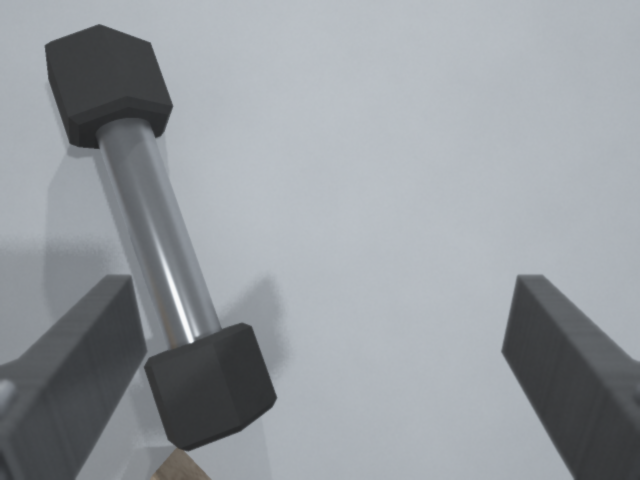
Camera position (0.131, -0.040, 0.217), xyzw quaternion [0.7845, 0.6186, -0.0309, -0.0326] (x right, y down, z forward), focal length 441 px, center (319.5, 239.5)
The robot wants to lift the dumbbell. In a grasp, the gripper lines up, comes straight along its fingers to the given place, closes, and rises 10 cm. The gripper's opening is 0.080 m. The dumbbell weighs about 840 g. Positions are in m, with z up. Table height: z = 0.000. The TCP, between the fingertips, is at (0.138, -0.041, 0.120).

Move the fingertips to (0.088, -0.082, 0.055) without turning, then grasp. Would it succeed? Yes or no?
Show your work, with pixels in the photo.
Open fingertips: (79, 193) and (293, 192)
Their height above the table: 0.055 m
Way in: clear.
Between the pads: nothing. They close 0.019 m short of it.
Answer: No

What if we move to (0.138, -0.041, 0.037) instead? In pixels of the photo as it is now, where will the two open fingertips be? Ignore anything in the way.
(225, 298) and (422, 298)

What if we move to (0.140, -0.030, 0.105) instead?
(212, 307) and (531, 307)

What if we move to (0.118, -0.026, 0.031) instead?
(253, 242) and (443, 242)

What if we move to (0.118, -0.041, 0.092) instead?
(166, 238) and (448, 238)

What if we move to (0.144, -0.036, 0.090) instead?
(208, 322) and (490, 322)

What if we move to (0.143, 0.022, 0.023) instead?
(376, 273) and (560, 273)

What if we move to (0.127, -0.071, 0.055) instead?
(129, 289) and (348, 289)
